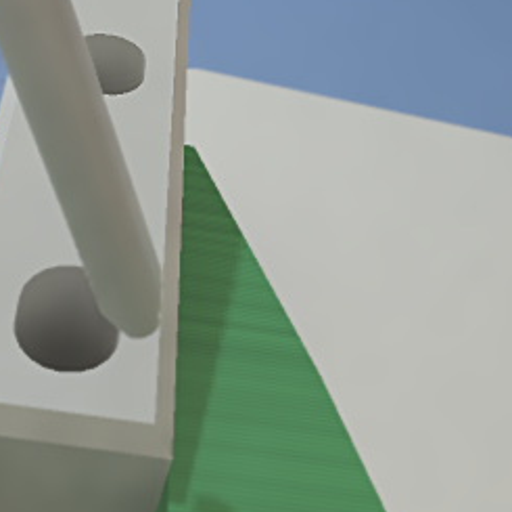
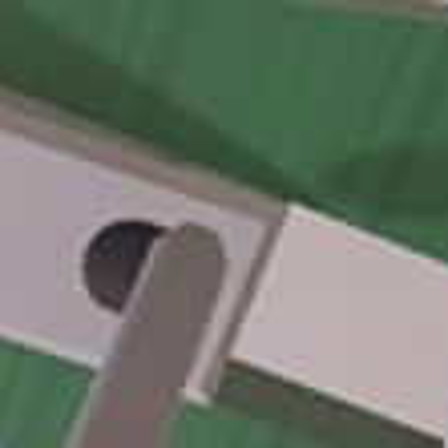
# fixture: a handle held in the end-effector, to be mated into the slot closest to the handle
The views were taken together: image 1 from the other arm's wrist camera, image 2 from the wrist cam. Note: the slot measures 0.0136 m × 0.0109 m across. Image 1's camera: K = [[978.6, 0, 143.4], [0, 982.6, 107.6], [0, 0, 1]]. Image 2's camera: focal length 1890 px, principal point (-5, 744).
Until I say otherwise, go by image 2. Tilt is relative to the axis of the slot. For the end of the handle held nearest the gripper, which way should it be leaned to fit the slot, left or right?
right
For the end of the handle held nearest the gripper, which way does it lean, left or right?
left
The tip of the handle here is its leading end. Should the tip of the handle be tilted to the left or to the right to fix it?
The tip should be tilted to the left.
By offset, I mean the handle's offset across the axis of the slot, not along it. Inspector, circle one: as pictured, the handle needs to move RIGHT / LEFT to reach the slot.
Left
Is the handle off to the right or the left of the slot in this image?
The right
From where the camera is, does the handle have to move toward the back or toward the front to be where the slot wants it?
back
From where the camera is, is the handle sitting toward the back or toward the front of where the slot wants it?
front
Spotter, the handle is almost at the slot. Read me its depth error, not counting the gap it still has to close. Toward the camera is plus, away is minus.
+4.5 mm
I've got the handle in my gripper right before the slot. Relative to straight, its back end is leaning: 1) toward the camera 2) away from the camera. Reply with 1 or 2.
2
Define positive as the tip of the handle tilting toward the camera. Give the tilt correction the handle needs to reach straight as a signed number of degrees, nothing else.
-18.7
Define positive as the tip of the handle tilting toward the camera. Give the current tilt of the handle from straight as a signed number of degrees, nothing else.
18.7
